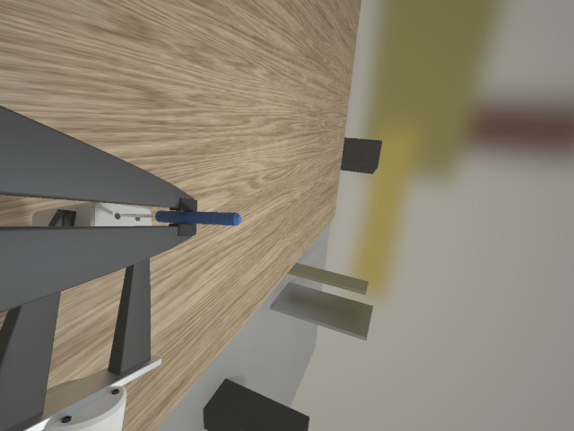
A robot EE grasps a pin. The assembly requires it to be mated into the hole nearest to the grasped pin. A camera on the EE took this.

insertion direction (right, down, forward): [-0.95, 0.11, 0.31]

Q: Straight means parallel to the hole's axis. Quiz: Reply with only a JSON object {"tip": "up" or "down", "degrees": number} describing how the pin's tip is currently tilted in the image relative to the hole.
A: {"tip": "up", "degrees": 7}

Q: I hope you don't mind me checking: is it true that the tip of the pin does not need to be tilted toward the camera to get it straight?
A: No

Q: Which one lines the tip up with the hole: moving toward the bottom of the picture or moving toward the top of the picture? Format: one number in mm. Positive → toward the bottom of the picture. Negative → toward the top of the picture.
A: 0.5
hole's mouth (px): (117, 215)
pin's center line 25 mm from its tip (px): (147, 216)
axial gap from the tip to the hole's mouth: 4.6 mm
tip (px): (119, 215)
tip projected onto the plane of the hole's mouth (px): (114, 215)

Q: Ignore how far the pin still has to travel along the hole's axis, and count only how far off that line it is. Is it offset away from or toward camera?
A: Toward

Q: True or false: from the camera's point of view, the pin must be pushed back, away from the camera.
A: True
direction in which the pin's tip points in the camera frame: [-0.93, -0.03, 0.37]
